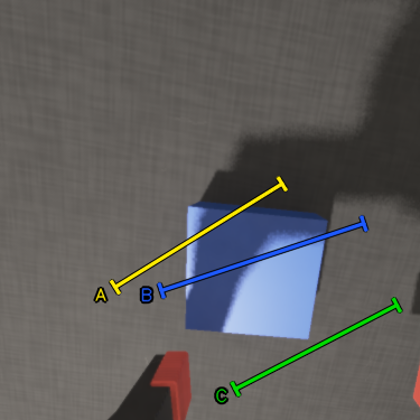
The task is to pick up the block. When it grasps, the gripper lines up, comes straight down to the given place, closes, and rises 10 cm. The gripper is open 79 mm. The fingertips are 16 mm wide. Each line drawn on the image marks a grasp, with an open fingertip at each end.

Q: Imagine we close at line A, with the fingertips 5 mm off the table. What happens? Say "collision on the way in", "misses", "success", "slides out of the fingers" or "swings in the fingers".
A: slides out of the fingers
